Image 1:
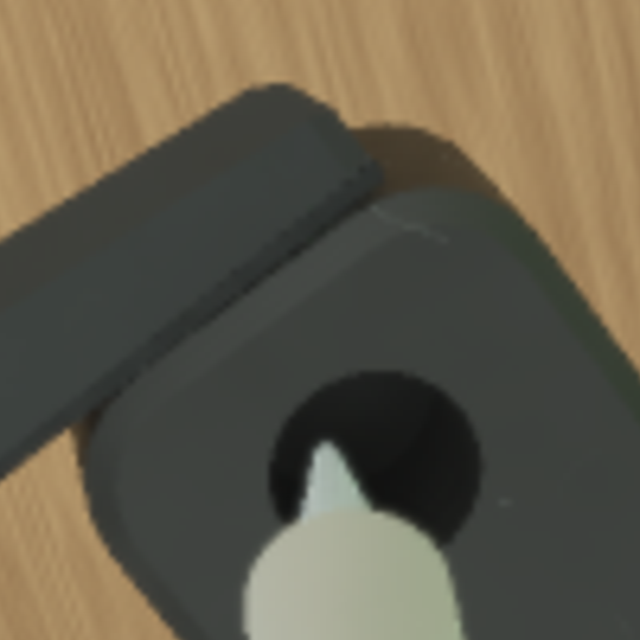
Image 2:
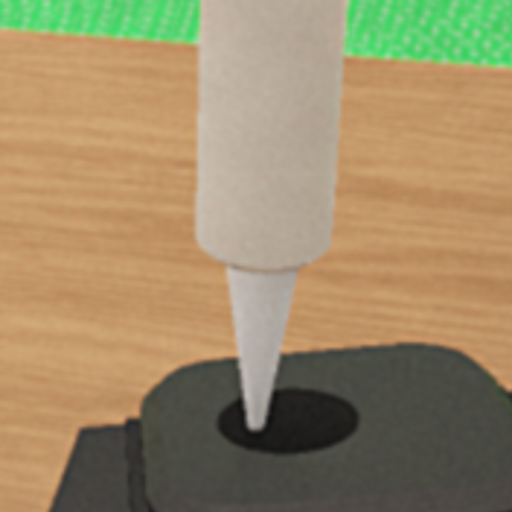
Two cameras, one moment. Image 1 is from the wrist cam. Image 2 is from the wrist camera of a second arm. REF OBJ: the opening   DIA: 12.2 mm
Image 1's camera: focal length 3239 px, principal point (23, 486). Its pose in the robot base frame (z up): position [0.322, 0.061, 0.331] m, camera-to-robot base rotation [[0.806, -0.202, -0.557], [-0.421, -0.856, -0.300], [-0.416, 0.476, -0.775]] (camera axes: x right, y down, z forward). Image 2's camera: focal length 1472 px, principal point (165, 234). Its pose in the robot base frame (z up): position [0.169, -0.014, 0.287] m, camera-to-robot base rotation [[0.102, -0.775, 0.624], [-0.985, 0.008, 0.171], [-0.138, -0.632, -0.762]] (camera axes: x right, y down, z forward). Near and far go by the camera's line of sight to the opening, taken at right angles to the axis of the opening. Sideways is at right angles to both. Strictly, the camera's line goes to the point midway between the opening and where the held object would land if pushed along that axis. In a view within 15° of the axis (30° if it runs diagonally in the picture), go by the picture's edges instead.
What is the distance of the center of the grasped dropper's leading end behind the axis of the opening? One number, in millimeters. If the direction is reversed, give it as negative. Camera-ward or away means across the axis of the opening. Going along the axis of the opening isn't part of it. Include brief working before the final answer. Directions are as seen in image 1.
Image 1: tip at (326, 453), opening at (375, 473)
Image 2: tip at (255, 424), opening at (287, 419)
Let g be the gap along the axis, d the offset away from image 1's camera, and s the offset to the right in image 1
s ≈ -2.0 mm
In image 1 it looks -2.2 mm out along the axis: 0.34 g + 0.94 d + 0.01 s = -2.2
In image 2 it looks -0.3 mm out along the axis: 0.89 g - 0.03 d + 0.46 s = -0.3
Solving: g = 0.6 mm, d = -2.5 mm
Answer: -2.5
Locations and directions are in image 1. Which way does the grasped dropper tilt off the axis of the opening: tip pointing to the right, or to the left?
right
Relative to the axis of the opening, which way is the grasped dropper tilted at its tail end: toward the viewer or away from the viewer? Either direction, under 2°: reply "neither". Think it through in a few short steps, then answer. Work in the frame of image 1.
Tip at (326, 453)
20 mm back along its center line: (351, 620)
If it were straight, that would be at (381, 571)
The difference has a component of 32.9 px away from the viewer
At about 18.34 px/mm, that's 32.9 / 18.34 = 1.8 mm
Its tail end leans asin(1.8 / 20) = 5° that way, so its tip points toward the viewer
Answer: away
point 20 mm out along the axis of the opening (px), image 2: (278, 196)
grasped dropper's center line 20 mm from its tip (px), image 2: (264, 211)
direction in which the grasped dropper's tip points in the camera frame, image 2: [-0.01, 0.89, 0.46]
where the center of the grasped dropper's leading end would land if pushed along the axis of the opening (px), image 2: (256, 430)
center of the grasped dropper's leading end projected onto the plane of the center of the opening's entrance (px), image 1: (325, 450)
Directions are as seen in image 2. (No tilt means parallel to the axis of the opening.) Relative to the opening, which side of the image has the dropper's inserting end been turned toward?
Left
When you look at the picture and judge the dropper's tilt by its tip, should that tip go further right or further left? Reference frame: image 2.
The tip should go further right.
